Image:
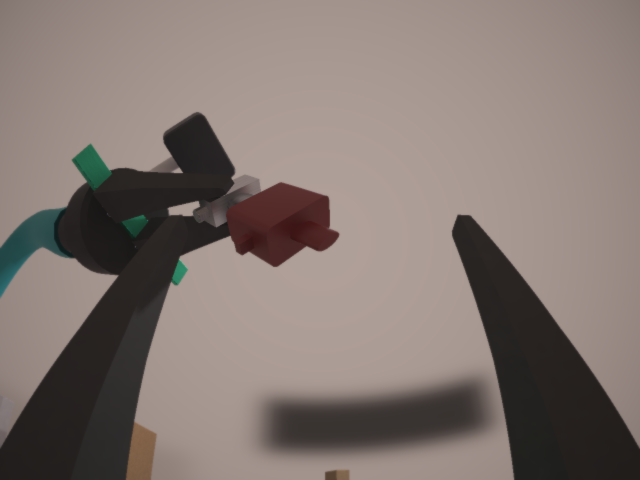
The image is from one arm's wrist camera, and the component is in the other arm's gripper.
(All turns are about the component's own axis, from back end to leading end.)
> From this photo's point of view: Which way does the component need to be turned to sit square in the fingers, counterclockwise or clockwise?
Counterclockwise
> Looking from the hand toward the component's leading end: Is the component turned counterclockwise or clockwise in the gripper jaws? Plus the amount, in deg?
Counterclockwise, 16.7 degrees
